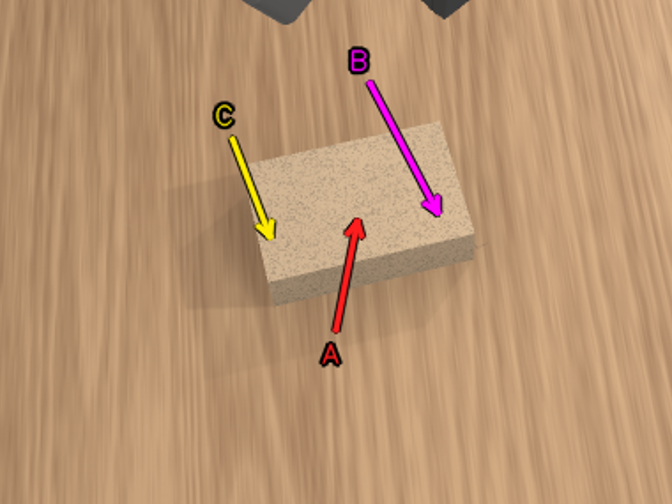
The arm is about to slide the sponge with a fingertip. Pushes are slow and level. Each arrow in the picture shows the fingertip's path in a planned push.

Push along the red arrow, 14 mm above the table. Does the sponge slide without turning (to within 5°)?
Yes
